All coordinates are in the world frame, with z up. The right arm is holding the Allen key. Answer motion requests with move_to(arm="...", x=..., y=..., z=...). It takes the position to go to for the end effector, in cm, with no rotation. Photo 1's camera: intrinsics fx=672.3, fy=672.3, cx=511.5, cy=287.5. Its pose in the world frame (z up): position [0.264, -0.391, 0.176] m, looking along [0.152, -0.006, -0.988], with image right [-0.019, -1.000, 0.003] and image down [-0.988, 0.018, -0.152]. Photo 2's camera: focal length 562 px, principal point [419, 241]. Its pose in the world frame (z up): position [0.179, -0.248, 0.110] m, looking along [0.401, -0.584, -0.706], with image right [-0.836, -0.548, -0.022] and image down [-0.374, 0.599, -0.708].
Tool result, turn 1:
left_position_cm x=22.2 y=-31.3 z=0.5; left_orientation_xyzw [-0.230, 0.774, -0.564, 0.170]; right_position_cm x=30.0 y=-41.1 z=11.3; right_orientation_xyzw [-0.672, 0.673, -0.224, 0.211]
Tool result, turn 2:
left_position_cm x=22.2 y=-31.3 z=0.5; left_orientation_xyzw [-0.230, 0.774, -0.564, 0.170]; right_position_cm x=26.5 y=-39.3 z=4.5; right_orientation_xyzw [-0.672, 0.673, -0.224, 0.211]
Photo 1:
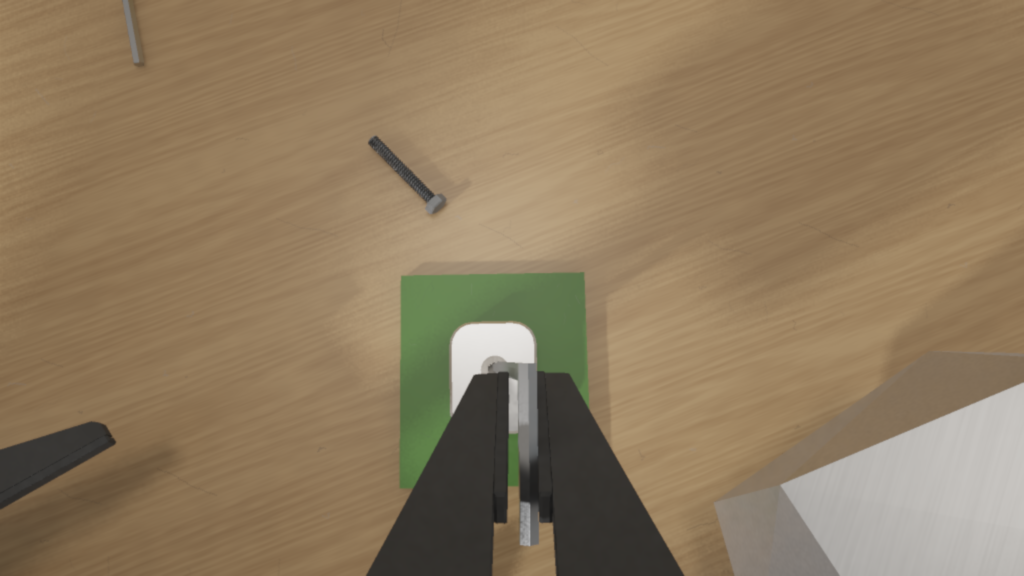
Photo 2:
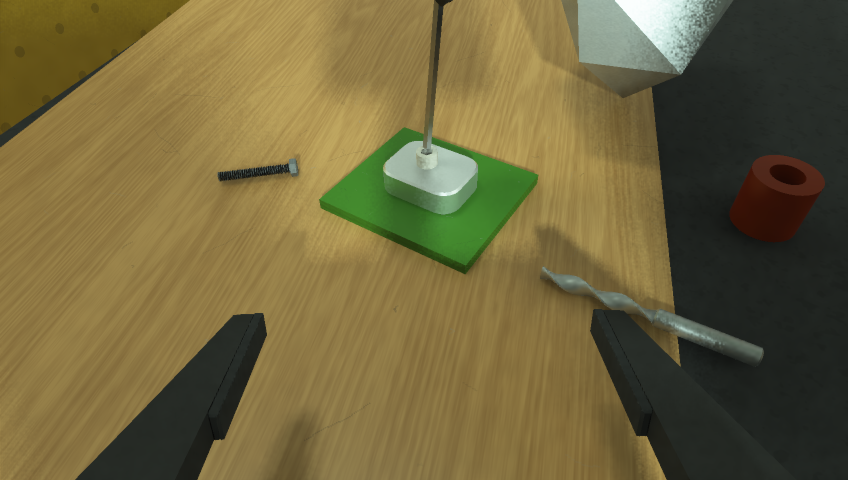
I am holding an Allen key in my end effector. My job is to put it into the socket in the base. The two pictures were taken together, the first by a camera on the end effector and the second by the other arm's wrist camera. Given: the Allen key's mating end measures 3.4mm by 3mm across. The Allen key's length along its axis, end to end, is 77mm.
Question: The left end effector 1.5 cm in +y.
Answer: move_to(arm="left", x=22.2, y=-29.8, z=0.5)
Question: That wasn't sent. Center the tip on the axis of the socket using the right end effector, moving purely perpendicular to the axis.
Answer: move_to(arm="right", x=26.4, y=-39.2, z=4.5)
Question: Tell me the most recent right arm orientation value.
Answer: [-0.672, 0.673, -0.224, 0.211]
